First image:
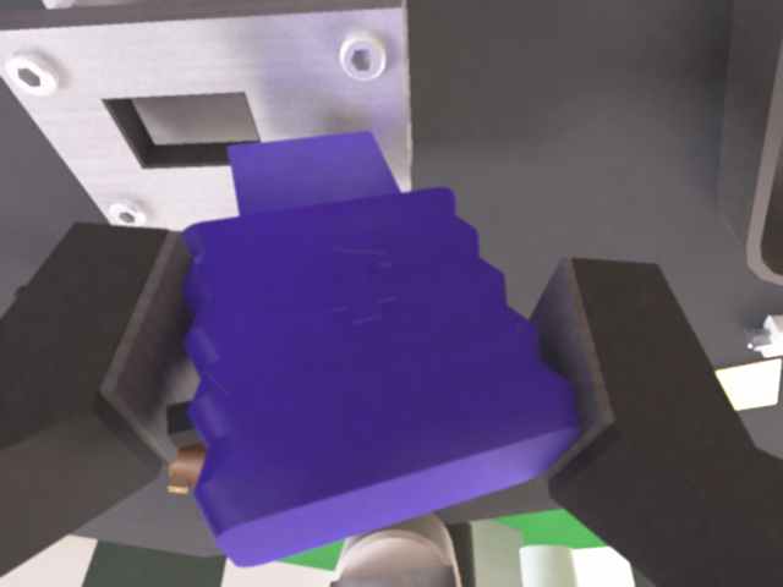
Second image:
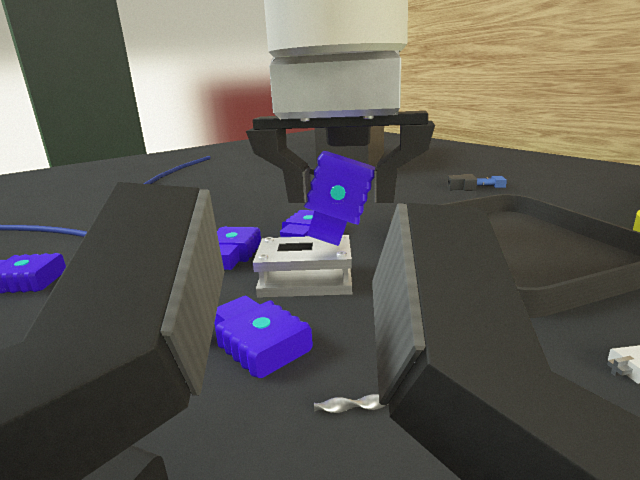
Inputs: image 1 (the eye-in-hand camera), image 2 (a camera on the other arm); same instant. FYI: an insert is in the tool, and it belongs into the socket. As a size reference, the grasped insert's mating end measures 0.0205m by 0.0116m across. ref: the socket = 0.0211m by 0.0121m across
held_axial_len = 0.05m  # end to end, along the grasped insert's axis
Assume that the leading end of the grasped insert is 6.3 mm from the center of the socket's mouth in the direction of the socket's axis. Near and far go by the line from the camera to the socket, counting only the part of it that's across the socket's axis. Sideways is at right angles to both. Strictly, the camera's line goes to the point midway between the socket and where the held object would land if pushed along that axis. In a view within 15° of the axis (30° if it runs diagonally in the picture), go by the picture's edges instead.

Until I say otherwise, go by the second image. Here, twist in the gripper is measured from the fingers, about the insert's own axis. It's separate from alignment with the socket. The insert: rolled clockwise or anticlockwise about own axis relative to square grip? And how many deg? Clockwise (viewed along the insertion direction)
anticlockwise, 1 degree
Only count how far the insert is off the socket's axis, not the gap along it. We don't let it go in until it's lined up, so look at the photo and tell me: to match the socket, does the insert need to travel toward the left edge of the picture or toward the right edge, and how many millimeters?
Toward the left edge, 18.3 mm
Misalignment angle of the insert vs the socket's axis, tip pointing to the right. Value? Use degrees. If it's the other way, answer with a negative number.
-19
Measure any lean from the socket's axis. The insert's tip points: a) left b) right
a
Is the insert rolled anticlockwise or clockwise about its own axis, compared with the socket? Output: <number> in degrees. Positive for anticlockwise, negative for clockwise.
-8
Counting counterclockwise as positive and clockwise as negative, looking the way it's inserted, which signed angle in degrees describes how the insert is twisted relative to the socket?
-8°
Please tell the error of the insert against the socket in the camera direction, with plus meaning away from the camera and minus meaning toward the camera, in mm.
-4.1 mm
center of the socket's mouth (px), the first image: (189, 133)
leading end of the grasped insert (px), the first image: (303, 169)
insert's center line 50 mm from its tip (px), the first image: (408, 495)
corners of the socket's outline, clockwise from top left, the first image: (105, 101), (242, 95), (265, 162), (143, 166)
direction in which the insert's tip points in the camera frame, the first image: [-0.30, -0.74, 0.60]
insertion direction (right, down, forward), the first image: [0.03, -0.80, 0.60]
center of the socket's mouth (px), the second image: (295, 246)
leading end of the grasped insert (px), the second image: (324, 238)
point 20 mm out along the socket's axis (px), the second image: (293, 216)
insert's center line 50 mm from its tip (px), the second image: (348, 160)
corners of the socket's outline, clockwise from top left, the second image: (279, 243), (312, 242), (311, 250), (277, 251)
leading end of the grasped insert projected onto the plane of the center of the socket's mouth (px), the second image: (324, 247)
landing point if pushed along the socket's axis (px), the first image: (308, 144)
